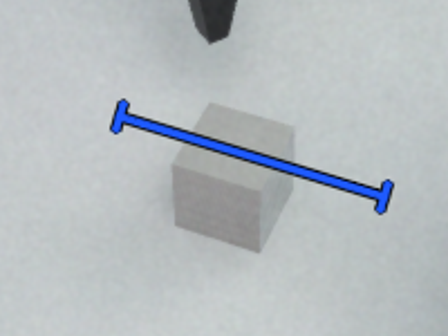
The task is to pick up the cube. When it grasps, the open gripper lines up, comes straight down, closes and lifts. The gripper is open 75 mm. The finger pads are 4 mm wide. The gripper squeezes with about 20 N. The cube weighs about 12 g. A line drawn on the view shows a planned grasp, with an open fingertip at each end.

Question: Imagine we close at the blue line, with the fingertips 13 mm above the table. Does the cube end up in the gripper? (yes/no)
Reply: yes
